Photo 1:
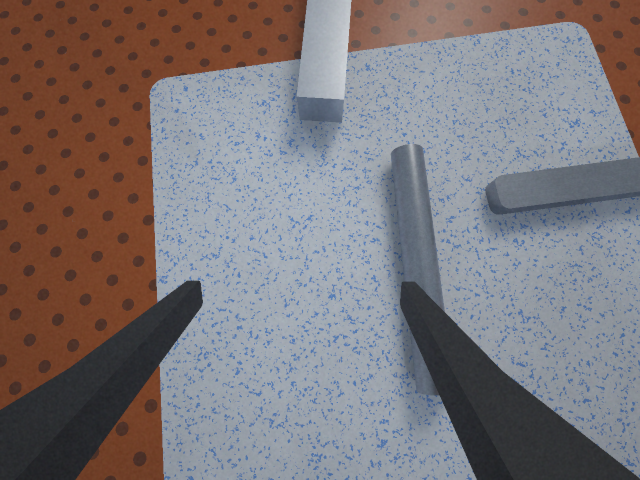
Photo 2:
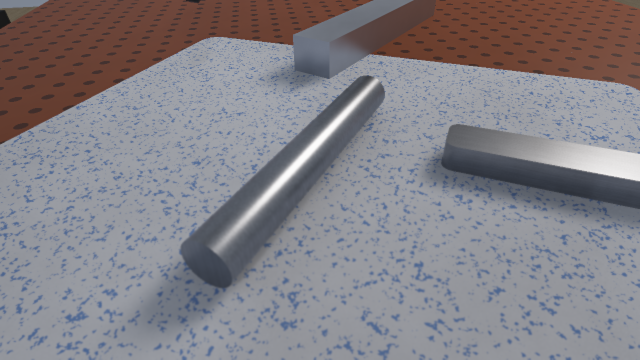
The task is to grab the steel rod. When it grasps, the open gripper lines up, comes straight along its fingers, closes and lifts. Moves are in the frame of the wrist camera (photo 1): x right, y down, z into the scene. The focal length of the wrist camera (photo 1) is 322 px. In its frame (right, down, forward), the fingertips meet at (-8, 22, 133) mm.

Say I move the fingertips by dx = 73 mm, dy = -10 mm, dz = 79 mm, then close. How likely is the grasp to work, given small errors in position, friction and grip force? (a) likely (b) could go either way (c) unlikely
a

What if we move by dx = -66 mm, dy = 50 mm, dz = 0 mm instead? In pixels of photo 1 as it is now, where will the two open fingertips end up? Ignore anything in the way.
(42, 411) and (239, 413)
